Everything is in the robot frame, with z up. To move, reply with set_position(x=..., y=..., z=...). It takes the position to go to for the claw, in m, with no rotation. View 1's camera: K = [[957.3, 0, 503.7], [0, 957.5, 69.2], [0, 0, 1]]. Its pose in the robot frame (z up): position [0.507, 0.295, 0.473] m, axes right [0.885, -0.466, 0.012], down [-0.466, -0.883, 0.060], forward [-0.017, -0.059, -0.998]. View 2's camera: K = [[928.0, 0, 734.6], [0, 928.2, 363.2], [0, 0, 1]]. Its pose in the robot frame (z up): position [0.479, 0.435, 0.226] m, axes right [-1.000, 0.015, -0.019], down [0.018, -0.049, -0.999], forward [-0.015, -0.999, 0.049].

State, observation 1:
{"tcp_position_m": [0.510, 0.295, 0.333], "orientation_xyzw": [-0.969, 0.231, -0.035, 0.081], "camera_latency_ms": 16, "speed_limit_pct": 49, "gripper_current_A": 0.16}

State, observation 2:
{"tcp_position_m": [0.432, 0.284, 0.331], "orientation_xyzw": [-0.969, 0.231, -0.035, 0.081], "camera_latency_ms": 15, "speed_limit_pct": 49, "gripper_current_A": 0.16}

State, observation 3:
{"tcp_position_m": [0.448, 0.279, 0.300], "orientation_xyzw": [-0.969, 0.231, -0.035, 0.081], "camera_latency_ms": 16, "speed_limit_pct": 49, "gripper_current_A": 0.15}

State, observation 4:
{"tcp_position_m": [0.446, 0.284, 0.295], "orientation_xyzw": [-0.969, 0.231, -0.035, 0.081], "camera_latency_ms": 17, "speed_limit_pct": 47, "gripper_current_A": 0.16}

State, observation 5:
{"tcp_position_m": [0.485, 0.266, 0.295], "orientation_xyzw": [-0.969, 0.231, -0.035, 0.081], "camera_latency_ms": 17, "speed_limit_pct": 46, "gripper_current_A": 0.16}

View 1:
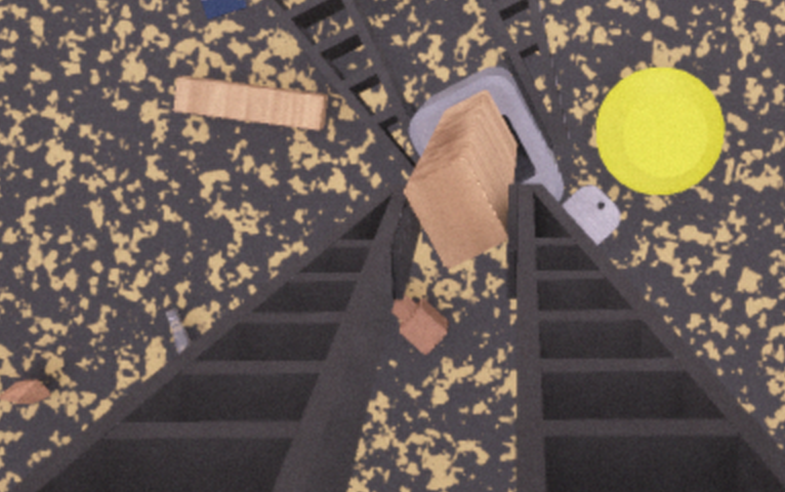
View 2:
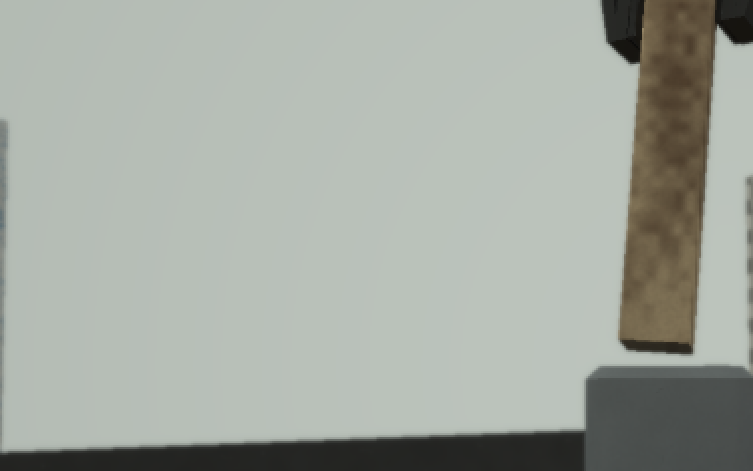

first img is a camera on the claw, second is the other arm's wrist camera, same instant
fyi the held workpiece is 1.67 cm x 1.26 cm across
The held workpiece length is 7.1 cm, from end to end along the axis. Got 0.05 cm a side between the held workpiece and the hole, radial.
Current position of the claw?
[0.485, 0.266, 0.295]
